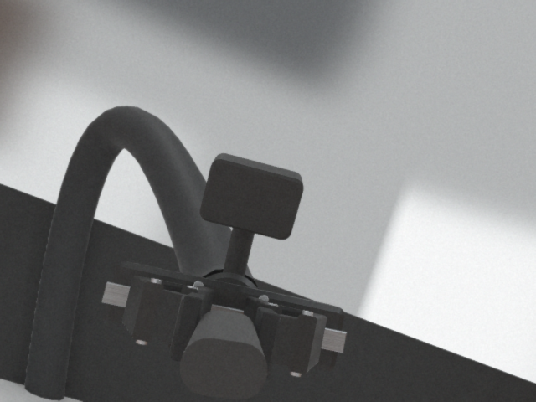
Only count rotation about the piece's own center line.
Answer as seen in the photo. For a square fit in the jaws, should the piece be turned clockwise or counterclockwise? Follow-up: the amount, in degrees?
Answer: 4 degrees clockwise
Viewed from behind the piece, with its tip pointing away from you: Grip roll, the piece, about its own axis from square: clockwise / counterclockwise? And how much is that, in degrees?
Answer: 4 degrees clockwise
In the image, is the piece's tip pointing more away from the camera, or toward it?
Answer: toward
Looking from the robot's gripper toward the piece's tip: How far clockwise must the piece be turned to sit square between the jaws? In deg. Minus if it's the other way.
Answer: -4
